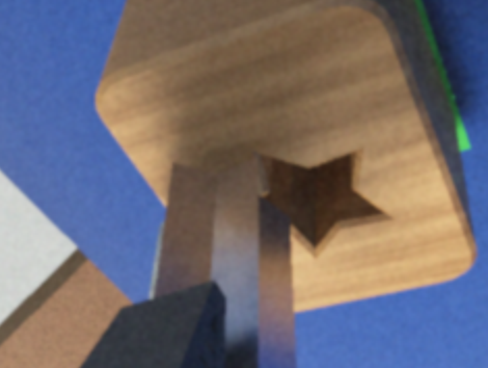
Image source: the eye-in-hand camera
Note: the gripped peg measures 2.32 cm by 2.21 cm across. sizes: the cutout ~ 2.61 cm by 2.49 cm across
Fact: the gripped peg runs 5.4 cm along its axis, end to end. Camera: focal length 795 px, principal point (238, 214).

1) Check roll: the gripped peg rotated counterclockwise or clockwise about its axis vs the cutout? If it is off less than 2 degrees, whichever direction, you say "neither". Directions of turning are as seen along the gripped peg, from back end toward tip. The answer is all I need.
neither
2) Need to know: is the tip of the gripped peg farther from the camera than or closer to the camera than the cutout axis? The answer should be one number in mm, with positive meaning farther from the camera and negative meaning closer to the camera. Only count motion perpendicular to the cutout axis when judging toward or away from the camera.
-1.5
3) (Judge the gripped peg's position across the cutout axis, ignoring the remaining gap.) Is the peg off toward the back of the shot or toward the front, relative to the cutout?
Toward the front
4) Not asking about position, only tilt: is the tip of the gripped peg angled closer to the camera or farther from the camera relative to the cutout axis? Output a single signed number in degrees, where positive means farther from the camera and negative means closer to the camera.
7
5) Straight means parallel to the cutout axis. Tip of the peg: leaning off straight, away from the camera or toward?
Away
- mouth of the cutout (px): (311, 202)
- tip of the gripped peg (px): (222, 205)
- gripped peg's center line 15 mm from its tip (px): (218, 265)
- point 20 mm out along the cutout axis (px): (309, 292)
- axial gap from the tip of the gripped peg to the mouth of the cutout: 3.7 mm
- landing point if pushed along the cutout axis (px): (224, 190)
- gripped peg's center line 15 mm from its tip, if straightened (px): (213, 272)
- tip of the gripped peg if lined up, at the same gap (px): (311, 217)
